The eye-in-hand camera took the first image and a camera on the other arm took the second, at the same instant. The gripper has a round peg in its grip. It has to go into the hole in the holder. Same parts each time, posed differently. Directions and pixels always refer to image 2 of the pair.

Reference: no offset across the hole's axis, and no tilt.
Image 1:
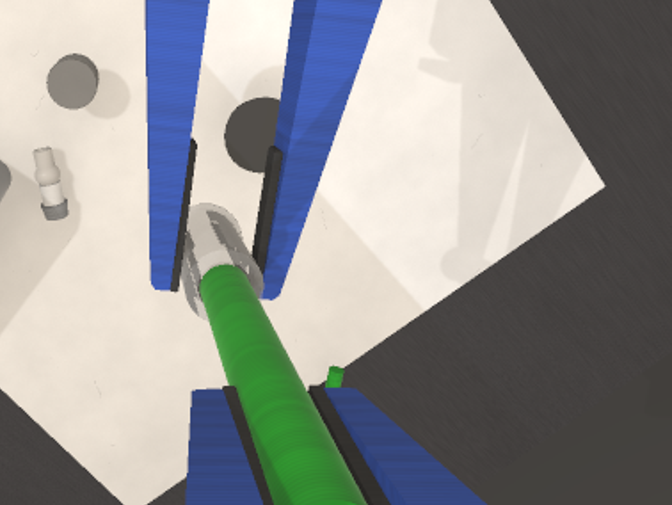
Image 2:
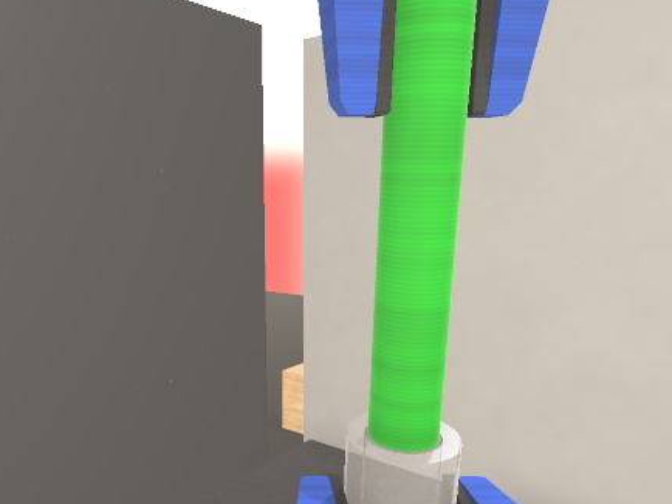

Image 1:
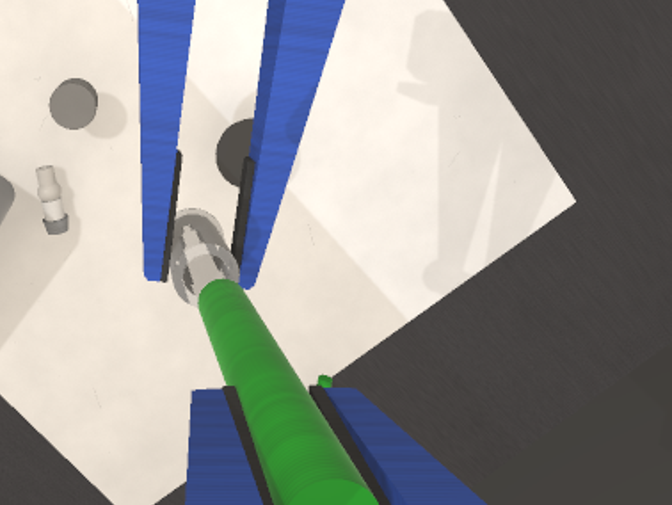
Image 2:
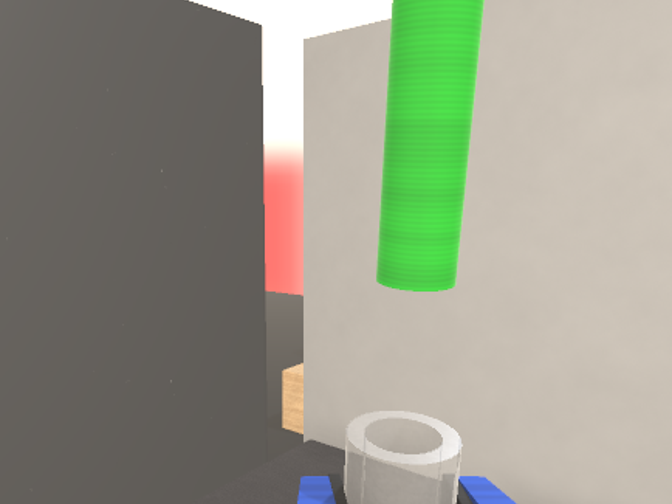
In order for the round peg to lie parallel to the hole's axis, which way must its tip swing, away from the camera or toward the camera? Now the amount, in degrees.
toward, 2 degrees

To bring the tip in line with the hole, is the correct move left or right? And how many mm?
left, 0.3 mm
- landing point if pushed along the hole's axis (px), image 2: [404, 441]
